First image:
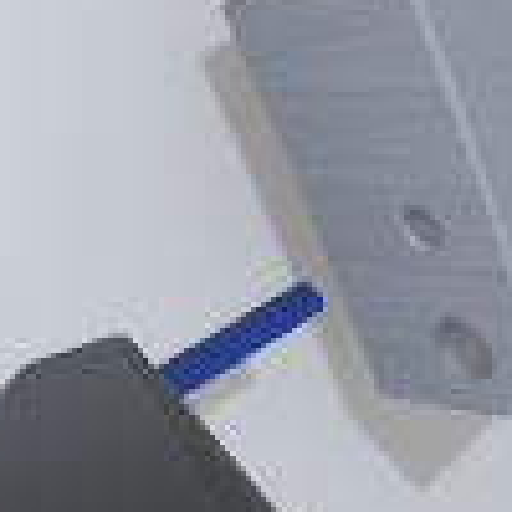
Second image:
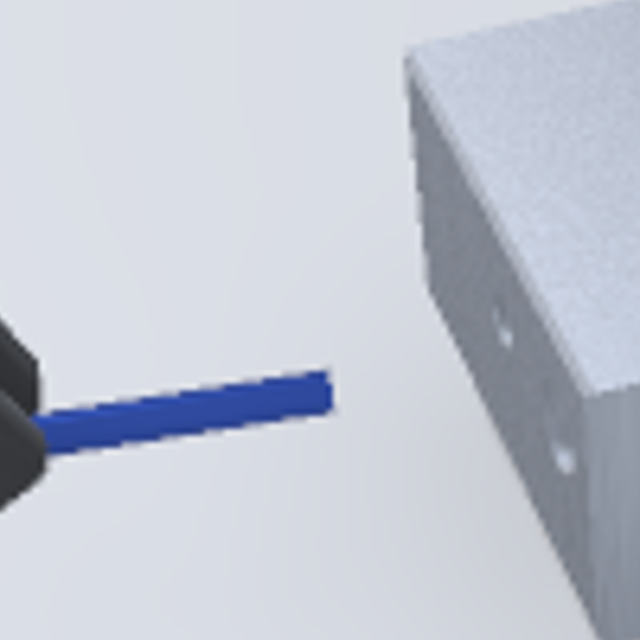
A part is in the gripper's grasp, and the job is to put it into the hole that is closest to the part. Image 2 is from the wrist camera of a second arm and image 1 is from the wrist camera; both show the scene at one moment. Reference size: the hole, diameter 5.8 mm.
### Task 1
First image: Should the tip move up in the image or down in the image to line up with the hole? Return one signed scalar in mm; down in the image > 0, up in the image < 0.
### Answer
2.1
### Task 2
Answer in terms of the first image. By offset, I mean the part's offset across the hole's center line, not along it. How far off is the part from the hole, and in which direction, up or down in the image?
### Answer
2.1 mm up
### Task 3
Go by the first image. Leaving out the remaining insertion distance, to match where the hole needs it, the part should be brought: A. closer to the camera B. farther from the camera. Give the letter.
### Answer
A
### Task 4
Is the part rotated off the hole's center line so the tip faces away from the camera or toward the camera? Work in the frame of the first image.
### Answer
away
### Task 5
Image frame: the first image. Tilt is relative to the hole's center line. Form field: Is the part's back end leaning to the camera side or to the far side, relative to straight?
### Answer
The back end leans 4° to the camera side.
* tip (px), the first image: (308, 298)
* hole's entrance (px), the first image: (421, 228)
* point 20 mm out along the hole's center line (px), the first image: (322, 309)
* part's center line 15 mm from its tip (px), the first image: (221, 351)
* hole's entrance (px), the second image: (500, 318)
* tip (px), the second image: (331, 391)
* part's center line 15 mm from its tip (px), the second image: (180, 414)
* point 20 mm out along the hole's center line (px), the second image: (309, 366)
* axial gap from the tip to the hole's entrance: 18.1 mm
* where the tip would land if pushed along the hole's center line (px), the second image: (502, 347)
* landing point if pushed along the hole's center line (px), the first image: (397, 226)
